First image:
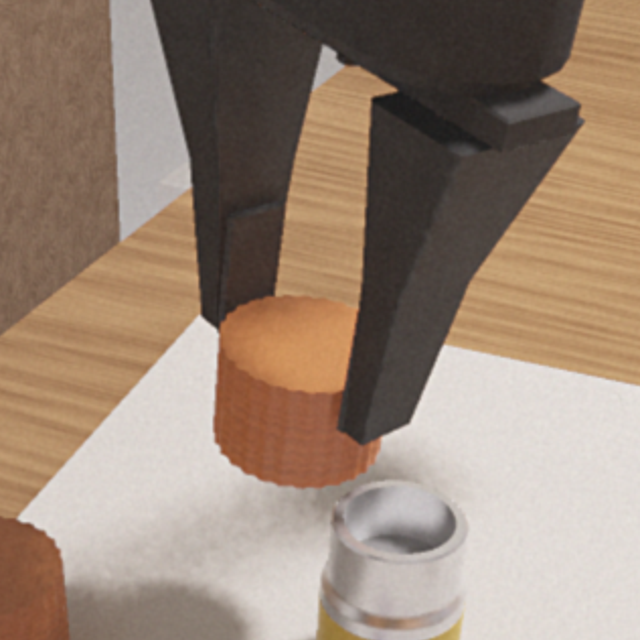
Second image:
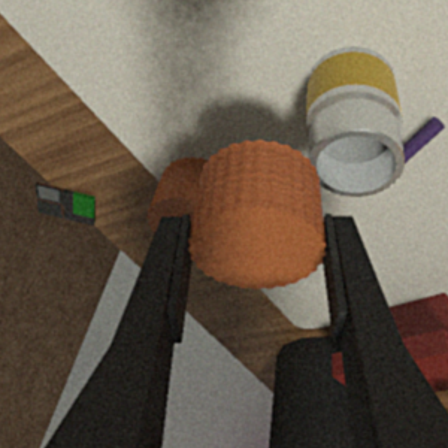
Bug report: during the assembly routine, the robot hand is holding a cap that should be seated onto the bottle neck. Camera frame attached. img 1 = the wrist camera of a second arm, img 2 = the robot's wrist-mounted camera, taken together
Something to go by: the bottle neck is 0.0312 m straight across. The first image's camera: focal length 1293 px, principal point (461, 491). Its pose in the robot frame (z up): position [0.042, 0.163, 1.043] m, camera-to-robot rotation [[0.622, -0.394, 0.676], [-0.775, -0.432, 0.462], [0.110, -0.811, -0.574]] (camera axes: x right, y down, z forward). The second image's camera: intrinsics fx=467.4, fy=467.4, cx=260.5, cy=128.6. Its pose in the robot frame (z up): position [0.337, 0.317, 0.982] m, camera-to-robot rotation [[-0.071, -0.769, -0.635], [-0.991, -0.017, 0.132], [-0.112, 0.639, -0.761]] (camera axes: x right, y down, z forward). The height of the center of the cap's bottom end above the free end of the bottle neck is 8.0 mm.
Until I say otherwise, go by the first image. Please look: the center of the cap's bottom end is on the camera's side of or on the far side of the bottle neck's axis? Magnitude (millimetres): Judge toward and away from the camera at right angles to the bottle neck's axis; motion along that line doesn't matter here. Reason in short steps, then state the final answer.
The first image: leading end at (297, 435), bottle neck at (400, 519)
The second image: leading end at (259, 184), bottle neck at (355, 166)
Let g be the gap along the axis, d the offset away from the first image's camera, and s the offset to the right in the first image
s ≈ -24.8 mm
In the first image it looks 16.8 mm out along the axis: 0.8 g + 0.59 d + 0.03 s = 16.8
In the second image it looks 4.7 mm out along the axis: 0.7 g - 0.59 d - 0.41 s = 4.7
Solving: g = 8.1 mm, d = 18.8 mm
Answer: 18.8 mm to the far side
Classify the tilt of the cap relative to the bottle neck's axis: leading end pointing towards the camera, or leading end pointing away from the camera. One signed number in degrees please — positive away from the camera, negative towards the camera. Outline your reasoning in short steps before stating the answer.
Leading end at (297, 435)
20 mm back along its center line: (305, 363)
If it were straight, that would be at (300, 360)
The difference has a component of 2.8 px towards the camera
At about 2.27 px/mm, that's 2.8 / 2.27 = 1.2 mm
Its tail end leans asin(1.2 / 20) = 3° that way, so its leading end points away from the camera
Answer: 3
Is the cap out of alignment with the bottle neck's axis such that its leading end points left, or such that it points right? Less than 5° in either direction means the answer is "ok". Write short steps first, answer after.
Leading end at (297, 435)
20 mm back along its center line: (305, 363)
If it were straight, that would be at (300, 360)
The difference has a component of 5.4 px right
At about 4.52 px/mm, that's 5.4 / 4.52 = 1.2 mm
Its tail end leans asin(1.2 / 20) = 3° that way, so its leading end points left
Answer: ok
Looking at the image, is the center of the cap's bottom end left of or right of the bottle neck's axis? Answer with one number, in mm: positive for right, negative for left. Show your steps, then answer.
Leading end at (297, 435), bottle neck at (400, 519)
Gap along the axis ≈ 8.0 mm
Pushed straight on, it lands at (296, 464)
Its miss has a component of 107.9 px left
Scale that way ≈ 4.35 px/mm
Offset = 107.9 / 4.35 = 24.8 mm
Answer: -24.8
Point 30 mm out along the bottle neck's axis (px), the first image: (412, 405)
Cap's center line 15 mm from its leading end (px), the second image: (258, 221)
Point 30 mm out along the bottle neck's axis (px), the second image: (360, 241)
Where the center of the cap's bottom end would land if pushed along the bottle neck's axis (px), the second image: (262, 167)
